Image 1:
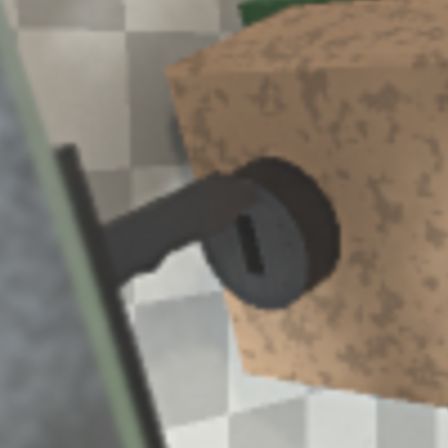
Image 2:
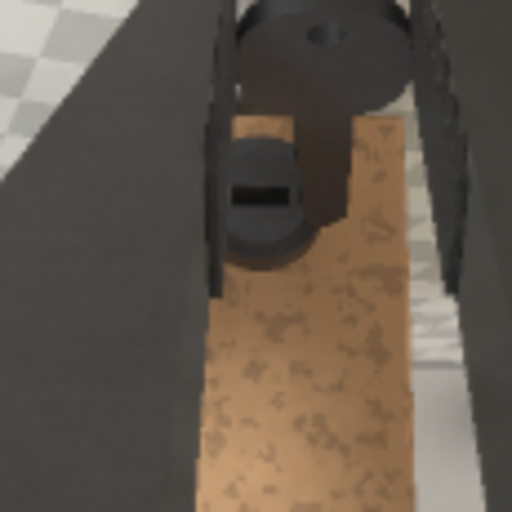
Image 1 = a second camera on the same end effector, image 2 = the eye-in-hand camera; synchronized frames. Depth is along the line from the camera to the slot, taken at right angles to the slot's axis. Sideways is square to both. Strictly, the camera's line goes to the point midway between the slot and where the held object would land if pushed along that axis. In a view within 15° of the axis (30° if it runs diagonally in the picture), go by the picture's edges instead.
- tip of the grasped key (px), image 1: (249, 191)
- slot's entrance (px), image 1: (250, 245)
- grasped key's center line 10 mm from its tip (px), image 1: (183, 224)
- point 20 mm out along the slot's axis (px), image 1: (141, 314)
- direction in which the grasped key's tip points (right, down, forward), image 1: [0.88, -0.40, 0.25]
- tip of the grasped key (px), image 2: (318, 219)
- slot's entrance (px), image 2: (259, 196)
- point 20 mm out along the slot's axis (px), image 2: (260, 148)
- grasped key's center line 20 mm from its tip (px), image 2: (321, 138)
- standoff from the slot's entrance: 2 mm
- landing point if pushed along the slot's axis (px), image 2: (317, 223)
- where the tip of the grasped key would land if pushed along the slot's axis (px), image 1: (258, 186)
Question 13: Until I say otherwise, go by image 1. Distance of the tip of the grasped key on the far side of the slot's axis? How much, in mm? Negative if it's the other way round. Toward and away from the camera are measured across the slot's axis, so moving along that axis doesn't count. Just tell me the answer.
-7
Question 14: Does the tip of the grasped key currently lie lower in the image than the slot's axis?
no
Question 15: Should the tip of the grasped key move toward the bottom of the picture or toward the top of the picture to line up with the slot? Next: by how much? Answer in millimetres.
down, 6 mm
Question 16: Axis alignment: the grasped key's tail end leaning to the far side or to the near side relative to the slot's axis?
far side
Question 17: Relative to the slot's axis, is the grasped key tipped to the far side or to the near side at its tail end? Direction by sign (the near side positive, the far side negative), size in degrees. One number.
-13.1
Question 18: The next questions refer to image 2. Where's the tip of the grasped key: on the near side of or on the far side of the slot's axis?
near side
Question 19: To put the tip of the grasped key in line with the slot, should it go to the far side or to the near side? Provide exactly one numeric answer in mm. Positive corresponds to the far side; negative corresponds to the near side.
3
